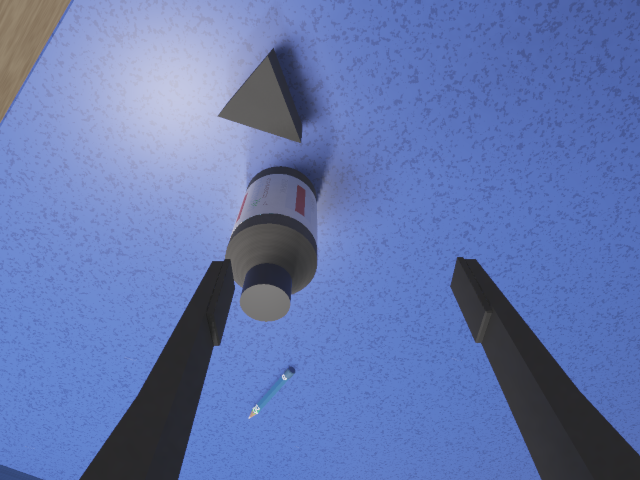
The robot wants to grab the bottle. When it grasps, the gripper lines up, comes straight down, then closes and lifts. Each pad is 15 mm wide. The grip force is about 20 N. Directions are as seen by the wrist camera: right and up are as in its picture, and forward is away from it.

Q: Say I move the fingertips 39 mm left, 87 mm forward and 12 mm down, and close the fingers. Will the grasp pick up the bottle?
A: Yes

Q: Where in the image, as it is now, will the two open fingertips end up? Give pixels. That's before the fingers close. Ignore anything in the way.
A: (201, 280) and (340, 279)

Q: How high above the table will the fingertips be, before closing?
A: 100 mm

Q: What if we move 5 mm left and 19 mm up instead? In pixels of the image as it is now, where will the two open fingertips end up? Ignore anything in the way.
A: (220, 224) and (440, 223)

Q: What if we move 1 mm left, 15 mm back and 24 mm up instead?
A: (219, 208) and (464, 206)

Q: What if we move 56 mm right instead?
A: (378, 273) and (598, 271)
